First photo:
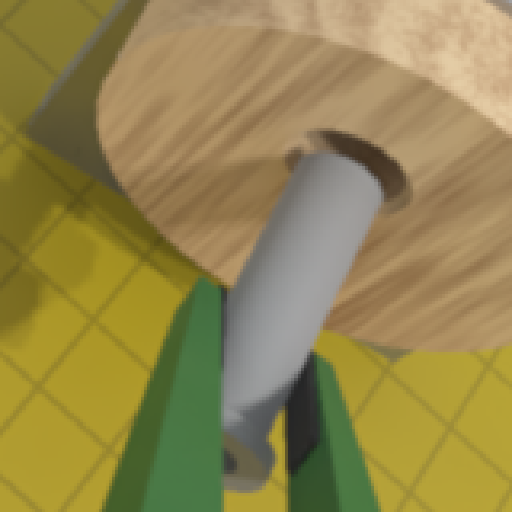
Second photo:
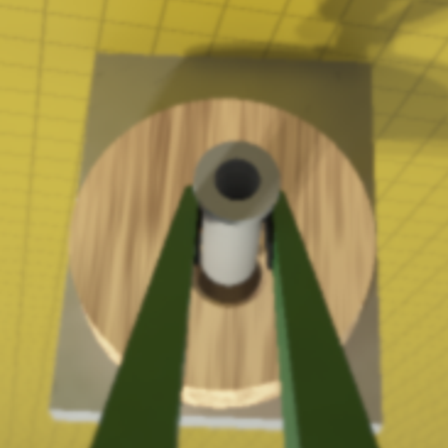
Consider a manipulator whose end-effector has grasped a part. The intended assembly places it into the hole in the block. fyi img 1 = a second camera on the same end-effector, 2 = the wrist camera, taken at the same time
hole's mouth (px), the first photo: (347, 173)
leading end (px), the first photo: (339, 182)
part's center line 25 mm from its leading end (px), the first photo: (233, 391)
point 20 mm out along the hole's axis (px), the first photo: (273, 343)
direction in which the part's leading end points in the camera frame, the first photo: [0.41, -0.71, 0.58]
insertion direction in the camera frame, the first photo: [0.37, -0.73, 0.57]
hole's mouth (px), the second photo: (228, 268)
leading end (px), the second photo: (228, 258)
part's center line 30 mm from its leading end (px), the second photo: (236, 183)
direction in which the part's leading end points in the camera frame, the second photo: [-0.04, 0.53, 0.85]
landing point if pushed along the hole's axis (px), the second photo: (228, 259)
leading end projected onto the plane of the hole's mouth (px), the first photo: (340, 180)
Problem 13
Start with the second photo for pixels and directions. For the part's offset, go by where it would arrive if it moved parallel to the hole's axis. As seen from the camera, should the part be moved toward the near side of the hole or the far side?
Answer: near
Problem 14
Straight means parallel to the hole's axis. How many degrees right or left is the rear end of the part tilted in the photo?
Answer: 3° right.
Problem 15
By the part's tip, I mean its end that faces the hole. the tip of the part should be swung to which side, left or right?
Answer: right
